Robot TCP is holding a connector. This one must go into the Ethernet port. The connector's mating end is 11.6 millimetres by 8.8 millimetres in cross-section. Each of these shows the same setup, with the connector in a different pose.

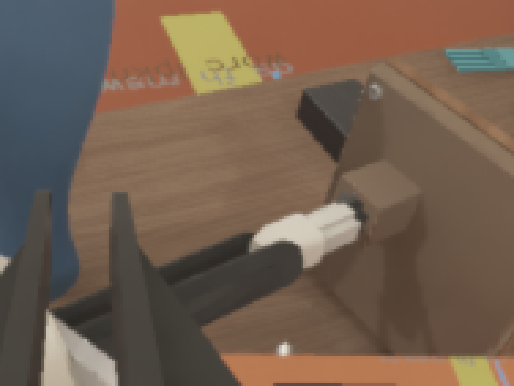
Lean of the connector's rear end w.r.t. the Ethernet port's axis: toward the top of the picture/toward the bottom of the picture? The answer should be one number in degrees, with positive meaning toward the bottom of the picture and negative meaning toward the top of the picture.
1

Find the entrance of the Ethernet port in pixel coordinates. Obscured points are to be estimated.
[351, 212]

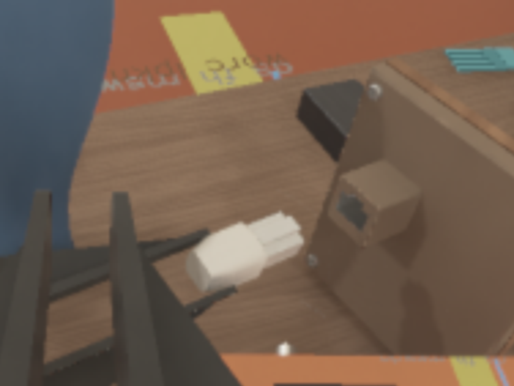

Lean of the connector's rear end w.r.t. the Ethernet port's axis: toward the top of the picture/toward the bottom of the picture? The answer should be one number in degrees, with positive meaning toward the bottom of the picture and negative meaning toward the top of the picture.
1

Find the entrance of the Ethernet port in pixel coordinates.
[351, 212]

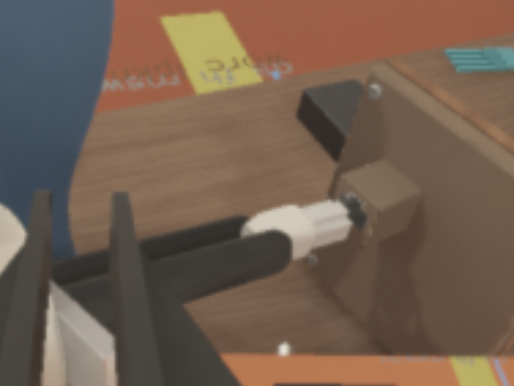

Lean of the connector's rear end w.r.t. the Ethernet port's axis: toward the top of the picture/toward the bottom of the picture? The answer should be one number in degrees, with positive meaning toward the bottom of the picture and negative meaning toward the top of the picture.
-5

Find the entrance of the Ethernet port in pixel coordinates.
[351, 212]

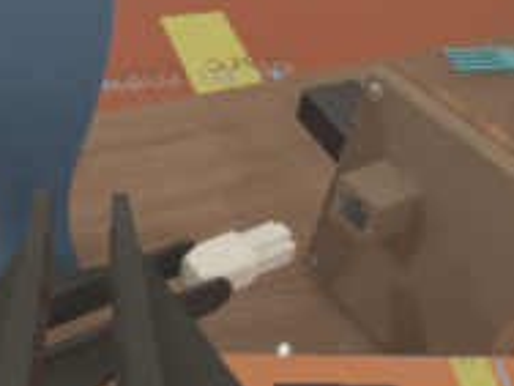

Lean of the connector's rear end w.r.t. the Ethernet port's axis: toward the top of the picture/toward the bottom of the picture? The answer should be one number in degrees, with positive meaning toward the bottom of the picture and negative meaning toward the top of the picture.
0

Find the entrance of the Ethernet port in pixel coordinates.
[351, 212]

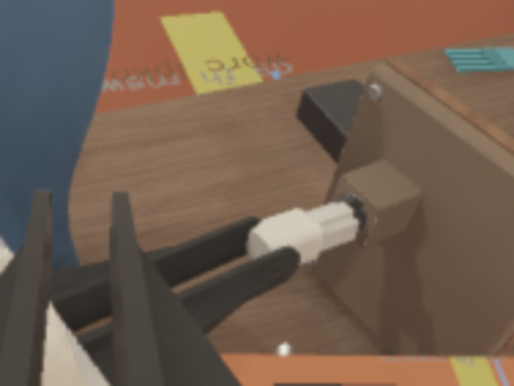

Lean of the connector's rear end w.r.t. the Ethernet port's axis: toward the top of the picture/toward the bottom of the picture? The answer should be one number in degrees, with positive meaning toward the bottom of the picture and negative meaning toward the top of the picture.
-3

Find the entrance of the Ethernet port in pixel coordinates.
[351, 212]

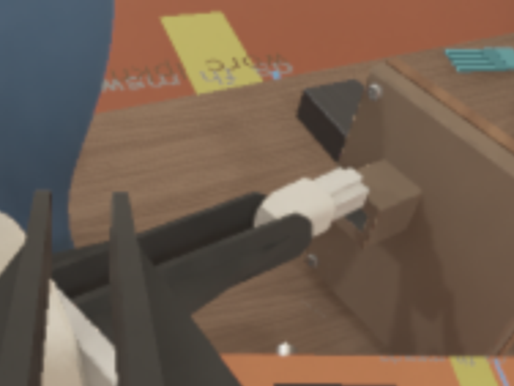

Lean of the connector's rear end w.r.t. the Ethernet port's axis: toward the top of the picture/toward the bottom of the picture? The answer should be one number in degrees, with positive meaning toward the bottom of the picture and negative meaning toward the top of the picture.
3

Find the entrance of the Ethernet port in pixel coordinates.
[351, 212]

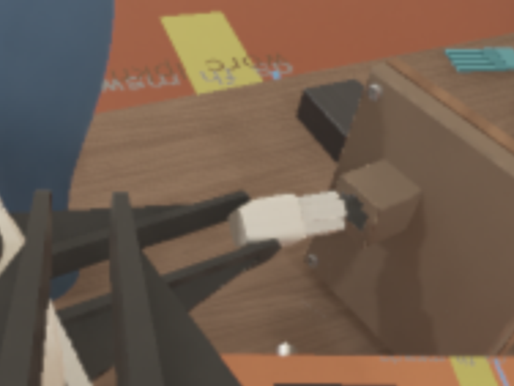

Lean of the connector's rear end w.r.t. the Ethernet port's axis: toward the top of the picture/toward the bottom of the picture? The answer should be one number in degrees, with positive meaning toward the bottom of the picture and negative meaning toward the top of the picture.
-11

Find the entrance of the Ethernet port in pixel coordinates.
[351, 212]
